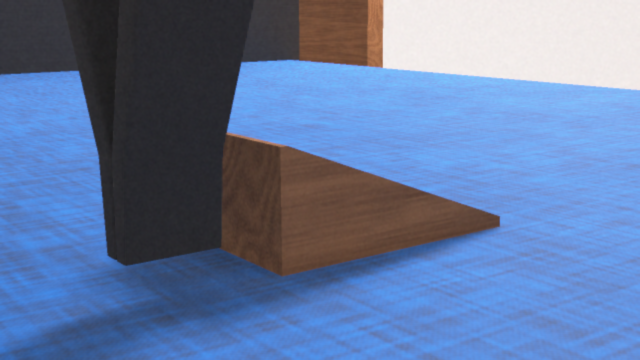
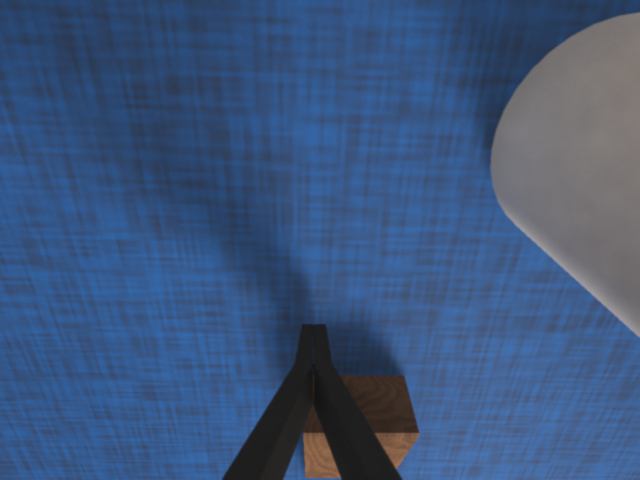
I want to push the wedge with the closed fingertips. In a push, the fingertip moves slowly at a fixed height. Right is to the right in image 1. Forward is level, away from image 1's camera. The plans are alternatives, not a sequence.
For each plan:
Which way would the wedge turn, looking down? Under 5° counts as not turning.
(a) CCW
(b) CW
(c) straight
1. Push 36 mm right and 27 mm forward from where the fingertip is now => a
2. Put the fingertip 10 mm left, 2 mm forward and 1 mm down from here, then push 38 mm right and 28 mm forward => a
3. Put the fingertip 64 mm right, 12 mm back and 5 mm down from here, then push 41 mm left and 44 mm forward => b
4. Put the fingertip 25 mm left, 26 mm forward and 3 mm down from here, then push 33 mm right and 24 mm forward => b
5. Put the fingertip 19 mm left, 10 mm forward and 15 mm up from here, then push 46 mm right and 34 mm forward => c
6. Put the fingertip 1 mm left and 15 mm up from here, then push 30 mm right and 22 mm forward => a
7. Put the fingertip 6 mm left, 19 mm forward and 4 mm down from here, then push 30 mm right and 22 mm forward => c
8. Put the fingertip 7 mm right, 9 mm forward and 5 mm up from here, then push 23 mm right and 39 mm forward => c
